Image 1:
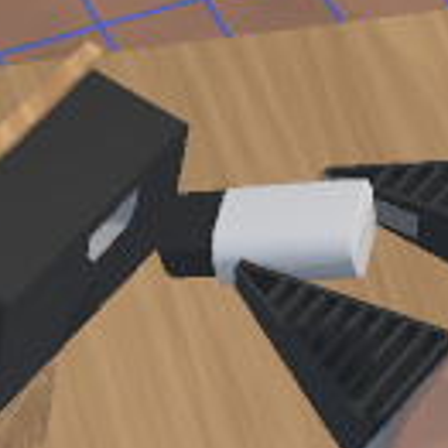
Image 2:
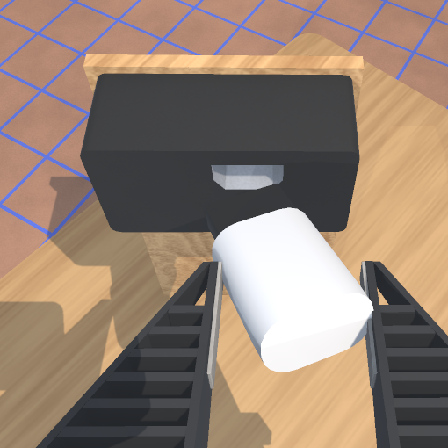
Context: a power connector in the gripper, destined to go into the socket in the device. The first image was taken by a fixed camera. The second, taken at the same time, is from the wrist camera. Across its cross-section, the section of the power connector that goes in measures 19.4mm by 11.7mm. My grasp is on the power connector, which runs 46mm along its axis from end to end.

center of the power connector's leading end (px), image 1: [172, 240]
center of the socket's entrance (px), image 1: [112, 228]
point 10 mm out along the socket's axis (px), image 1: [146, 248]
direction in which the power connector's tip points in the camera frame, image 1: [-0.89, 0.00, 0.45]
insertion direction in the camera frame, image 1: [-0.78, -0.54, 0.31]
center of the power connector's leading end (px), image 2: [243, 212]
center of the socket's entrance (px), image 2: [248, 177]
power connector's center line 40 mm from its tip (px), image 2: [307, 314]
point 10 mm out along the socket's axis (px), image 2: [247, 208]
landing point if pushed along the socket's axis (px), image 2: [245, 160]
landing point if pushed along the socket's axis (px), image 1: [115, 206]
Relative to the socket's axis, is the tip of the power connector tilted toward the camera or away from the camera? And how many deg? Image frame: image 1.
away, 6 degrees
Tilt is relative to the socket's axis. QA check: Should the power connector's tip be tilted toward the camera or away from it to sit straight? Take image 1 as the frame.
The tip should be tilted 6° toward the camera.
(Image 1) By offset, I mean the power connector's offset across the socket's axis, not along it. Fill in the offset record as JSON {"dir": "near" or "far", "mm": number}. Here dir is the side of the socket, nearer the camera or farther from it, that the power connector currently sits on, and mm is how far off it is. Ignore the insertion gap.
{"dir": "near", "mm": 6.8}
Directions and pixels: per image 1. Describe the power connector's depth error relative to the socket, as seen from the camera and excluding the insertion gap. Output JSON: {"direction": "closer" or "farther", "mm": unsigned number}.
{"direction": "closer", "mm": 6.8}
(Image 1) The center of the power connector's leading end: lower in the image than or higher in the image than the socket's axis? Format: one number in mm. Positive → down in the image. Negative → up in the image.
-4.8
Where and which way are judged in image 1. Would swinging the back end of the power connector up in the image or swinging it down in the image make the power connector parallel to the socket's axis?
down
